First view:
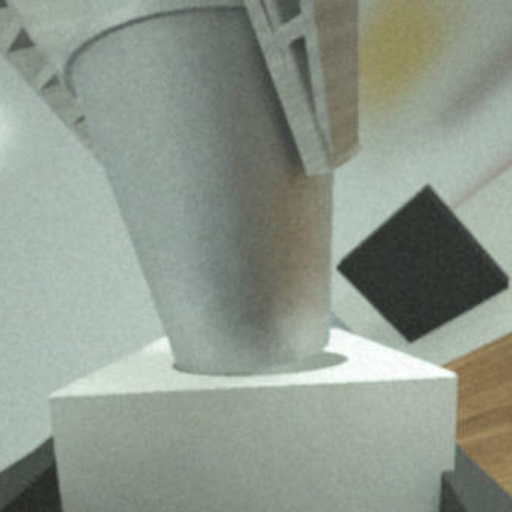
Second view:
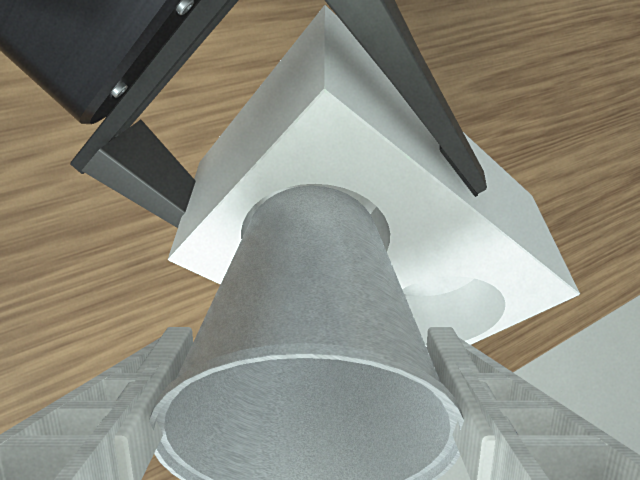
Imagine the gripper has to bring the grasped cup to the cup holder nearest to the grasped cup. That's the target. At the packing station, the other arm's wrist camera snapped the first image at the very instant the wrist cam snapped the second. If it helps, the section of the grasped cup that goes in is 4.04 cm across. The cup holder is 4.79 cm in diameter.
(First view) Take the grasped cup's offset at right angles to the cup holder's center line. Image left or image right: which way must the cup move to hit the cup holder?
Image right

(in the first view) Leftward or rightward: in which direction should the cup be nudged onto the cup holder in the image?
Rightward

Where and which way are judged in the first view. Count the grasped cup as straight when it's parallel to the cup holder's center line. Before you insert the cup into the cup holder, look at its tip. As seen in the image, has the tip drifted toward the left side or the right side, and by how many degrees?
The right side, 7 degrees

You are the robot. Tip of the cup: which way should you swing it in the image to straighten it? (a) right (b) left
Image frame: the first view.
b

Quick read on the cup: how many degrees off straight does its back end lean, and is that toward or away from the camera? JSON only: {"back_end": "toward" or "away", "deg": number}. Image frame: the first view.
{"back_end": "toward", "deg": 5}

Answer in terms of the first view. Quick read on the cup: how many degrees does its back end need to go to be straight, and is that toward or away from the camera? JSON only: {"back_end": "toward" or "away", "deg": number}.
{"back_end": "away", "deg": 5}

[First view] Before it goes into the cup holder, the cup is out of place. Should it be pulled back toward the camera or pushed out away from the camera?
Pushed out

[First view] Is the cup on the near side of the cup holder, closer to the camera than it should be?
Yes
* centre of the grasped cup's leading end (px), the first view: (254, 350)
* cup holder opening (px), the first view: (261, 359)
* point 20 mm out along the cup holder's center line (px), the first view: (258, 285)
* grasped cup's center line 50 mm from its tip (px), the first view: (220, 146)
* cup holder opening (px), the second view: (315, 241)
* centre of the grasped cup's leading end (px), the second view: (312, 241)
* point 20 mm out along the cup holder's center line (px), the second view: (314, 291)
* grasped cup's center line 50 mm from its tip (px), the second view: (309, 381)
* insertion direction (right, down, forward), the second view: [0.01, -0.73, 0.69]
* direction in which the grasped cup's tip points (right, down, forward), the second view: [0.00, -0.62, 0.78]
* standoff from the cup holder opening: 3.0 mm
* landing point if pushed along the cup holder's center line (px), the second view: (312, 234)
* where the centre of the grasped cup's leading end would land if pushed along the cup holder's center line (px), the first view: (254, 361)

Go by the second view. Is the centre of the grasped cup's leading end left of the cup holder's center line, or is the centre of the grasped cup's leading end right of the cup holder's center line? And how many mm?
left, 1.1 mm
